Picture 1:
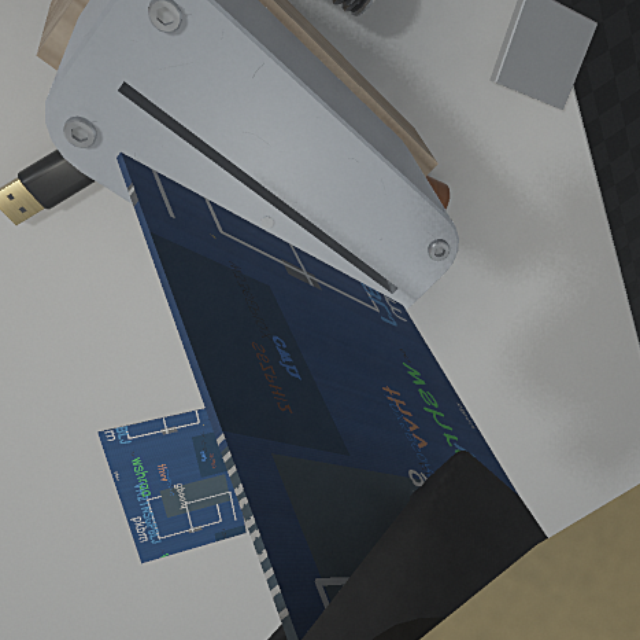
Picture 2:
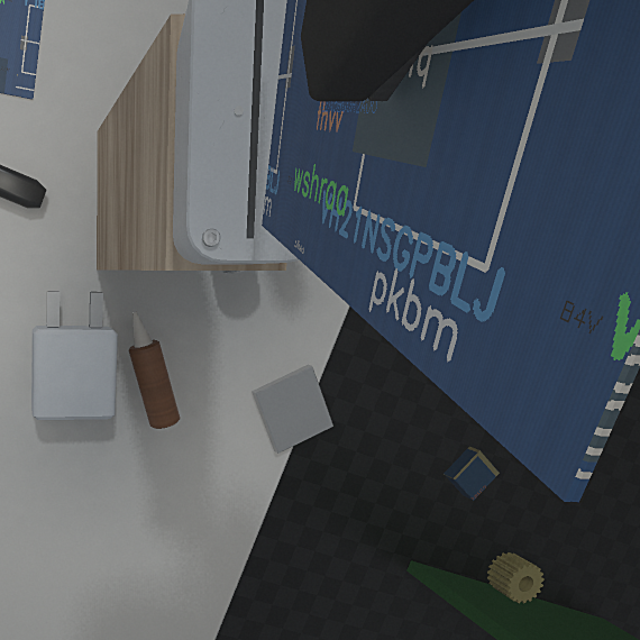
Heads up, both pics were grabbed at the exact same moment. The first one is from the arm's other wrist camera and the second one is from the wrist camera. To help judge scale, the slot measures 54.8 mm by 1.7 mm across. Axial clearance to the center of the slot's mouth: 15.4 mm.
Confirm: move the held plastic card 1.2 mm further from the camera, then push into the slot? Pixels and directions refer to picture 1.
No. Tilt the held plastic card's tail end 10 degrees to the left and 13 degrees nearer to the camera, pivoting on its tip. Then make that move, and guide it straight in.
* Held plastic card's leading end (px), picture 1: [292, 247]
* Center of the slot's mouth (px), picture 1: [280, 205]
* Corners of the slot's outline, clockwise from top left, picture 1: [128, 84], [396, 286], [390, 292], [122, 94]
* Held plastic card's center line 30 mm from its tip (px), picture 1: [374, 404]
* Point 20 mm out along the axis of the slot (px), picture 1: [296, 271]
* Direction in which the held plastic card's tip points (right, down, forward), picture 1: [-0.44, -0.75, 0.49]
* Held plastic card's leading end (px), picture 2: [279, 82]
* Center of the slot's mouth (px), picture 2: [255, 110]
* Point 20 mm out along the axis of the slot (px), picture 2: [282, 78]
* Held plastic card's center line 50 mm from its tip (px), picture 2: [403, 64]
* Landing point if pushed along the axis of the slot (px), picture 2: [259, 106]
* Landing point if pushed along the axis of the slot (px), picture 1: [280, 198]

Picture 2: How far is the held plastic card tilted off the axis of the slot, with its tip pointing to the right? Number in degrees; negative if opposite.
0

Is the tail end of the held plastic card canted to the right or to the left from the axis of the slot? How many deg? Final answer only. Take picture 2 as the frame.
0 degrees
